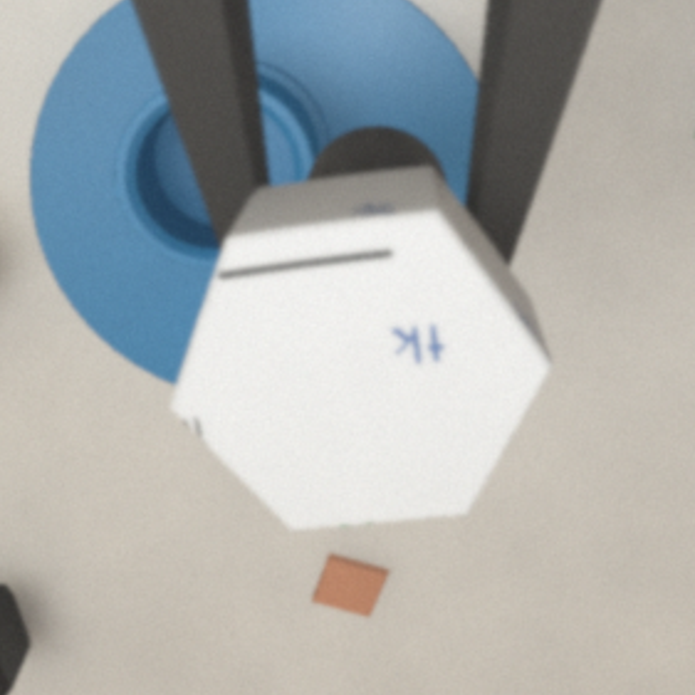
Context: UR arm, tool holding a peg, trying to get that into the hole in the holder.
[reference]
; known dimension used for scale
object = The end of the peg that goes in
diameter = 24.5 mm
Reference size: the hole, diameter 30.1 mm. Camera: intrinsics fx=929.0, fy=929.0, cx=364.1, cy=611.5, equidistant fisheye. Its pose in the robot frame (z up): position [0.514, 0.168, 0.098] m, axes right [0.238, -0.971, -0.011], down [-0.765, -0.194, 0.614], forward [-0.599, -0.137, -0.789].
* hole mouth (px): (212, 175)
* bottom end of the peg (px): (377, 192)
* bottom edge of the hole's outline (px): (217, 251)
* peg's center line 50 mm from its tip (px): (367, 288)
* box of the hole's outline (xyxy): [133, 97, 293, 251]
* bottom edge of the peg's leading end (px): (376, 257)
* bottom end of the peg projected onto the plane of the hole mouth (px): (377, 182)
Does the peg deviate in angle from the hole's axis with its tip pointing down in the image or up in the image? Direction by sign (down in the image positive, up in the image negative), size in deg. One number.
-2
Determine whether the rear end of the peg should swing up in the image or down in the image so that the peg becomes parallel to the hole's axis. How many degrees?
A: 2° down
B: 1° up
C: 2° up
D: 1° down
C
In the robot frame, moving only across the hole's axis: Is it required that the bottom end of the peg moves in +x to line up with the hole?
no
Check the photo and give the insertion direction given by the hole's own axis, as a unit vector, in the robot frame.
[0.00, 0.00, -1.00]
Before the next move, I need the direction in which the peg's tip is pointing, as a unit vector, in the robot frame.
[0.04, -0.02, -1.00]
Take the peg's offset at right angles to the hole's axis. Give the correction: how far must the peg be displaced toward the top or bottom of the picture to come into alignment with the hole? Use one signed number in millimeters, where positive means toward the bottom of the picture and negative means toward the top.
-2 mm
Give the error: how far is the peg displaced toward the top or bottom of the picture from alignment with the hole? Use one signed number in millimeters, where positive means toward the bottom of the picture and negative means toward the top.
+2 mm
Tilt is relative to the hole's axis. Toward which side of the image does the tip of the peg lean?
Right
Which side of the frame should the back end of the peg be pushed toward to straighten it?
Right
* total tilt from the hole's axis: 3°
